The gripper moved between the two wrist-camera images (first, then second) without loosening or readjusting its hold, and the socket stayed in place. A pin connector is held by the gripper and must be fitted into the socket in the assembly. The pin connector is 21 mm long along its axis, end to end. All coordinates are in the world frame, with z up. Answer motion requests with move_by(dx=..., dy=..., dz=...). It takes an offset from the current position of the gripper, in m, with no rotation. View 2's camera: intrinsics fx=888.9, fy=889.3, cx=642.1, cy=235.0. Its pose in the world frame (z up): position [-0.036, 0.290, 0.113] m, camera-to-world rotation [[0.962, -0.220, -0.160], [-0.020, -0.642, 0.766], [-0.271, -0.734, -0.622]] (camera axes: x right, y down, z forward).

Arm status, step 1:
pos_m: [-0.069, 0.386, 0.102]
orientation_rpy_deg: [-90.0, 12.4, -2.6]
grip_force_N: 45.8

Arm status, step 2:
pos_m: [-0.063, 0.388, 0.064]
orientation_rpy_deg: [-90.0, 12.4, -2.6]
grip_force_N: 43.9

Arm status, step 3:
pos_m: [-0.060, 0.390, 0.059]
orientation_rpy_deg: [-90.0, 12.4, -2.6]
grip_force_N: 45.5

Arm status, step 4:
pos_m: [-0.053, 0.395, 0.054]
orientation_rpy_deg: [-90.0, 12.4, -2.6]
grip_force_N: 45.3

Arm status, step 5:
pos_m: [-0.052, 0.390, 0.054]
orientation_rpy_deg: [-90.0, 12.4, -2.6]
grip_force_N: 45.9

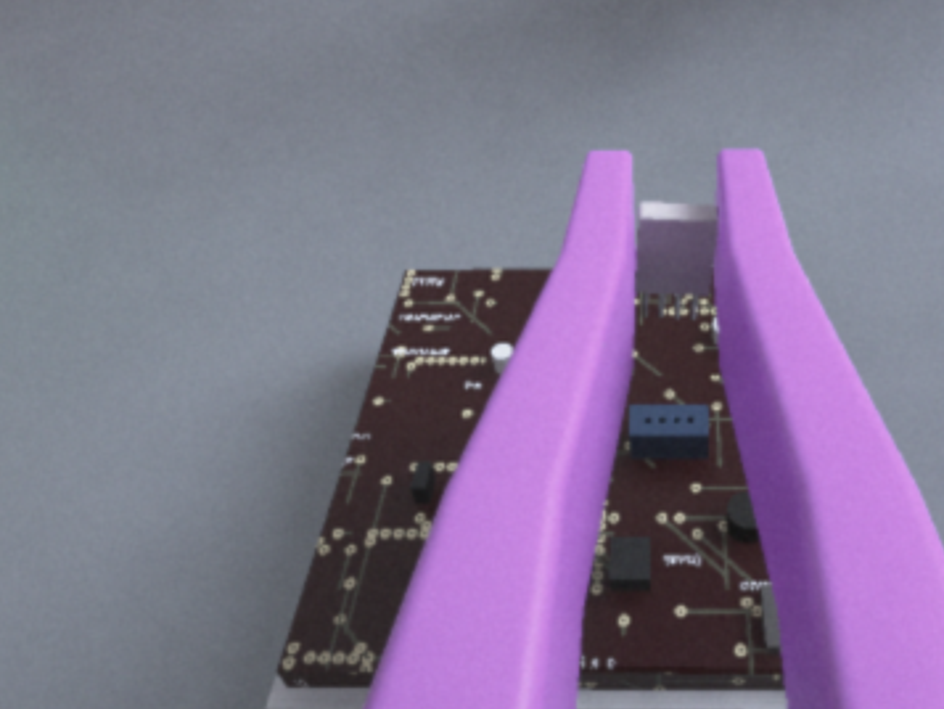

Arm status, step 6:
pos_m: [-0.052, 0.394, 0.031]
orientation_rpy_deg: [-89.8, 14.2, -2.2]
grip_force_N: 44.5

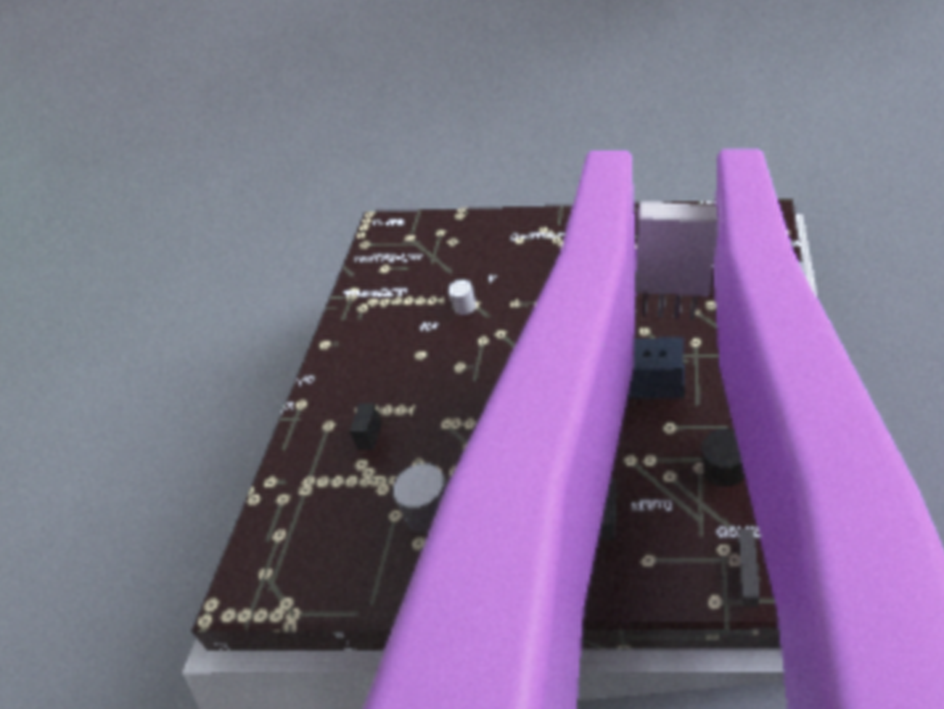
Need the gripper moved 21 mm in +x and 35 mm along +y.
move_by(dx=0.021, dy=0.035, dz=0.000)
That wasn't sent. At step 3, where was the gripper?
[-0.060, 0.390, 0.059]
